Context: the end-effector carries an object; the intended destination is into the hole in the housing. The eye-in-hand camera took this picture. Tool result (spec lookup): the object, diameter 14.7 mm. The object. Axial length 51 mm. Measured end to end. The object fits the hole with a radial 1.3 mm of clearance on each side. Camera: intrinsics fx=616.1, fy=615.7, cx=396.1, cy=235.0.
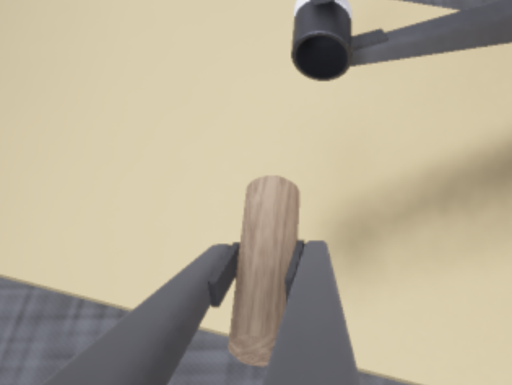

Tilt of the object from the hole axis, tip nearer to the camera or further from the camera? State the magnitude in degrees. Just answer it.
nearer, 1 degree
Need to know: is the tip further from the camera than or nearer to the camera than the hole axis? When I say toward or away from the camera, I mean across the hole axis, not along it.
further
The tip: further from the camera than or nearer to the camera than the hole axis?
further
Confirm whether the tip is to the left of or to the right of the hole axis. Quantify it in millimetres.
left, 12 mm
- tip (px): (273, 187)
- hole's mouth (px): (321, 57)
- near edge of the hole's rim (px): (323, 35)
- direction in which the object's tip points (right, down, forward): [-0.05, -0.81, 0.59]
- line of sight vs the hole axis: 37 degrees
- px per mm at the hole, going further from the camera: 2.5
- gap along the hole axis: 57 mm
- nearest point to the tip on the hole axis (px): (317, 185)
